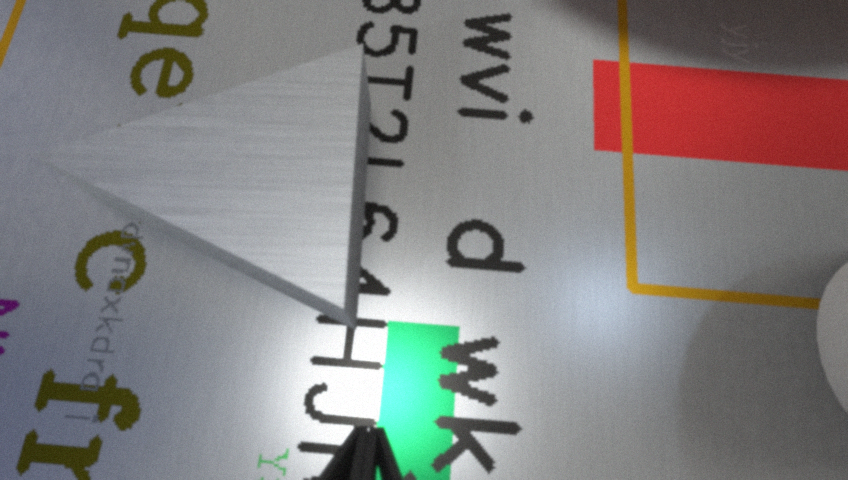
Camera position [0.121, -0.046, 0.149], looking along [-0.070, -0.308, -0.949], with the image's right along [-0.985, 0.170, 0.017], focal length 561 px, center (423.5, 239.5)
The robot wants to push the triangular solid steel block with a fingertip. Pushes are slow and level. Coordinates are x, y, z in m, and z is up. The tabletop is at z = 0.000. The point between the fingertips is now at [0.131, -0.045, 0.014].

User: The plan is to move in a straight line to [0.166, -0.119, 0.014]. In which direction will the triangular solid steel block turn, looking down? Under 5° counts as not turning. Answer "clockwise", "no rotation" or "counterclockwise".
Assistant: clockwise
